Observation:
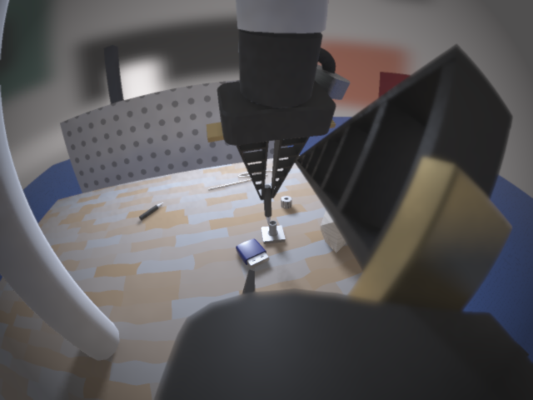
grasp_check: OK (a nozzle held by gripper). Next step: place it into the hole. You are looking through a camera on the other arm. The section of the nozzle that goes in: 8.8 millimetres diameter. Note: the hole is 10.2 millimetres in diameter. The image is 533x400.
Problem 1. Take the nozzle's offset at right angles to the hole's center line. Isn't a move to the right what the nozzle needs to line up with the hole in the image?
Yes

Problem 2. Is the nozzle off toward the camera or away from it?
toward

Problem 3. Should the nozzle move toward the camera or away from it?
away

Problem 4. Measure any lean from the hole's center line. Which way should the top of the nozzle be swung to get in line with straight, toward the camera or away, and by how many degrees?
Away from the camera, 3.9°
